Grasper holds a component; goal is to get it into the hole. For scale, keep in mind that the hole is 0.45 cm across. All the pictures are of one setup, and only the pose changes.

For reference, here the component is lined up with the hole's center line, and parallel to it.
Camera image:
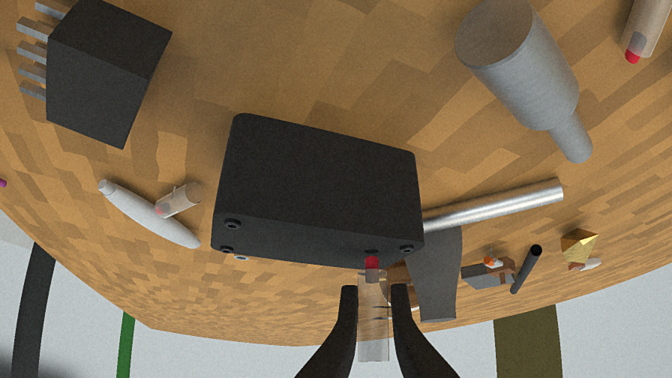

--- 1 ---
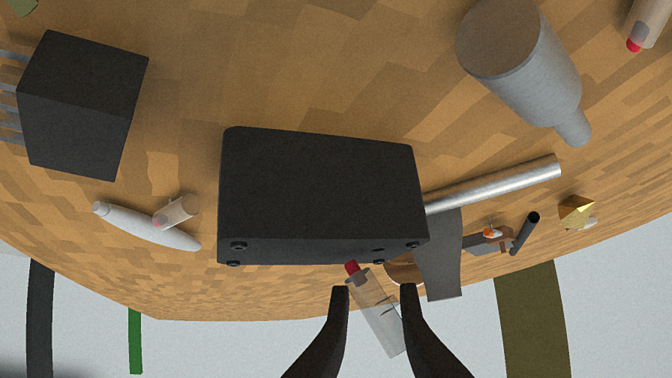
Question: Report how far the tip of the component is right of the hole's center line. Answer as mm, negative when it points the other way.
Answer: -9.5
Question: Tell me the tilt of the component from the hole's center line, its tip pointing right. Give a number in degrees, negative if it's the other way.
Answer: -24
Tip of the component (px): x=349, y=262
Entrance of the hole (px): x=377, y=250

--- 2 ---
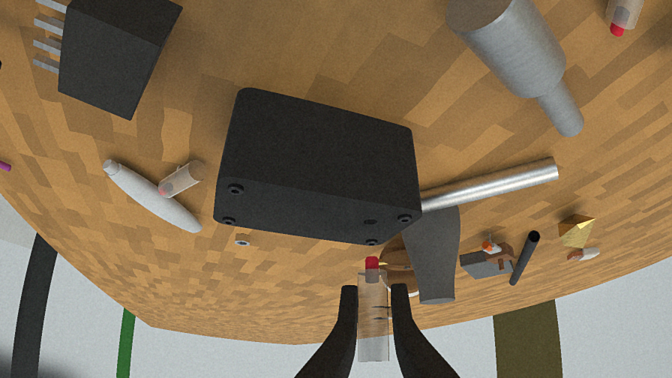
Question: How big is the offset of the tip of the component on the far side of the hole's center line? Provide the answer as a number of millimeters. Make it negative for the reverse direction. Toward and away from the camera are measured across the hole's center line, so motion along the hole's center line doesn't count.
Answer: 1.2
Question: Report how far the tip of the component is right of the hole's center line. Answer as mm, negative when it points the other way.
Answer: 0.1
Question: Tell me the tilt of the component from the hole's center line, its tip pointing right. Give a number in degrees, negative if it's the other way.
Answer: 0
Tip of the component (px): x=371, y=257
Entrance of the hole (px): x=370, y=222

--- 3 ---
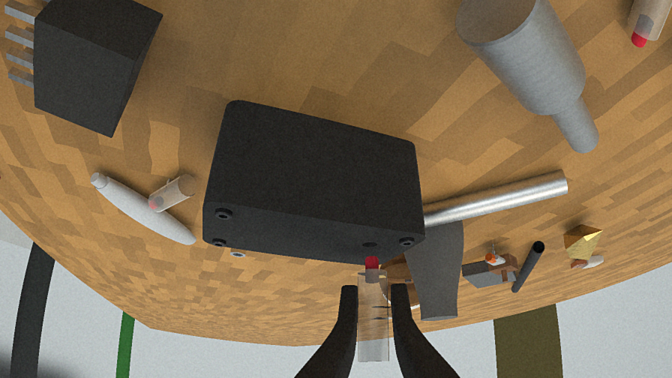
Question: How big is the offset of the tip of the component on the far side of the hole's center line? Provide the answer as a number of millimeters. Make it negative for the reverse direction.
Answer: 5.4
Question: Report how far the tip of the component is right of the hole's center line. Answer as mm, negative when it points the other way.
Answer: 0.4
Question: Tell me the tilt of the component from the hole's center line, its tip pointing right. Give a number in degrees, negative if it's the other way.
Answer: 0
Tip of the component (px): x=371, y=257
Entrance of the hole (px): x=369, y=244

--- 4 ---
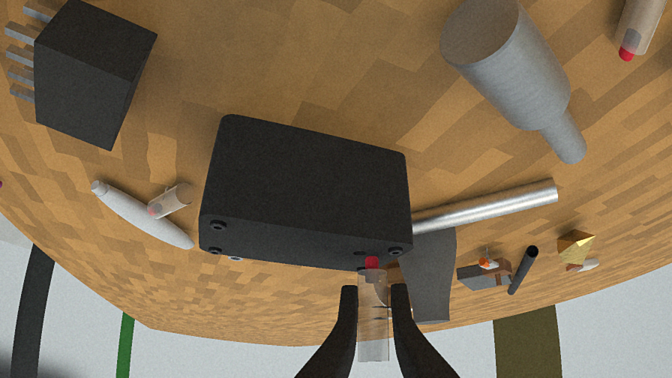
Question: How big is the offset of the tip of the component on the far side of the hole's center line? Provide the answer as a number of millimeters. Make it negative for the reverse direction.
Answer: 1.0
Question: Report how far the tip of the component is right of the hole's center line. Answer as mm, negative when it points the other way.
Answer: 3.7
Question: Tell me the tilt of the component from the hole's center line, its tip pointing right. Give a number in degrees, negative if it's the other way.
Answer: 0
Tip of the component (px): x=371, y=257
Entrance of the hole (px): x=359, y=253
